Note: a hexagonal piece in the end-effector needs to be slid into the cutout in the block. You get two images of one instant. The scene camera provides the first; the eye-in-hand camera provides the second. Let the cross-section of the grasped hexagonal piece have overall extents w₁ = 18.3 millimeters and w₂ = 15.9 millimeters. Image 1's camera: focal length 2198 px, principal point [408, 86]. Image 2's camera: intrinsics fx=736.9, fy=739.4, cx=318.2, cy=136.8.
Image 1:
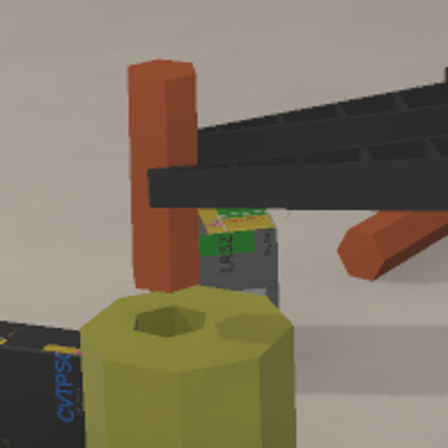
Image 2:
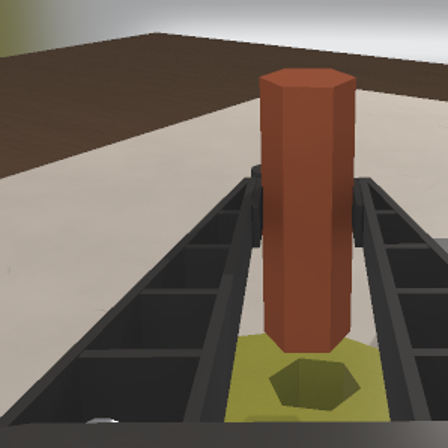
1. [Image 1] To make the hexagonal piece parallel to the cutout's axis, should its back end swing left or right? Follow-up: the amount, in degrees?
Left, 1 degree

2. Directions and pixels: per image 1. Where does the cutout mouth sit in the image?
[170, 321]

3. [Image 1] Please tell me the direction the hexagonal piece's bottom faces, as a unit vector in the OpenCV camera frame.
[-0.01, 0.95, 0.30]

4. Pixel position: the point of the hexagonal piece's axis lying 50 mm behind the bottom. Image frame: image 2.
[307, 101]

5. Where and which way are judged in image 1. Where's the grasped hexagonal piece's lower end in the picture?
[166, 279]

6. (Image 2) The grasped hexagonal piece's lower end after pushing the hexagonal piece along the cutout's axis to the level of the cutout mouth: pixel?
[307, 381]

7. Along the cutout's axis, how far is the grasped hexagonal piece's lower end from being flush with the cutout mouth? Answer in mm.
12 mm

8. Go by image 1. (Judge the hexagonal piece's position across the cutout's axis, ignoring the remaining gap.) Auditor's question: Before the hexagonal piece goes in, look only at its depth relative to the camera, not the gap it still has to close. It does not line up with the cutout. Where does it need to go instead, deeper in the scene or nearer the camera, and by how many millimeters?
Deeper in the scene, 2 mm

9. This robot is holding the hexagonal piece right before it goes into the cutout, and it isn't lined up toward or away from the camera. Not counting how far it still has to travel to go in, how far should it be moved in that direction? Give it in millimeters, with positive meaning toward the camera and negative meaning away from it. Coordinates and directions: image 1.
-2 mm

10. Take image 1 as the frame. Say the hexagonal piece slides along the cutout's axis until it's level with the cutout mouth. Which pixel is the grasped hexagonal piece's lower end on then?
[168, 324]

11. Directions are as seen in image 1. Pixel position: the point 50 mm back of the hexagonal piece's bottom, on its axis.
[162, 88]

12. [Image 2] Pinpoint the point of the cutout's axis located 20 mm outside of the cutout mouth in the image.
[314, 299]

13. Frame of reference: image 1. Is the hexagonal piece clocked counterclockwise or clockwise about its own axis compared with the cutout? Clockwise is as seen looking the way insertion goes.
Counterclockwise

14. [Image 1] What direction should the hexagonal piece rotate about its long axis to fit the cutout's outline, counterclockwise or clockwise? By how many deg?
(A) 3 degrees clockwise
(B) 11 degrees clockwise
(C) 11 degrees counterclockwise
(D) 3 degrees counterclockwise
B

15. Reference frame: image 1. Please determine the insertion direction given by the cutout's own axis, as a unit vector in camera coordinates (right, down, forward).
[0.01, 0.95, 0.31]

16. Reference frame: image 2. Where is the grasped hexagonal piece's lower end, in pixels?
[307, 331]

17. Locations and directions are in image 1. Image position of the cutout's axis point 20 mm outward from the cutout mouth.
[166, 247]

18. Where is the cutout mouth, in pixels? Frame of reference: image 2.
[314, 383]
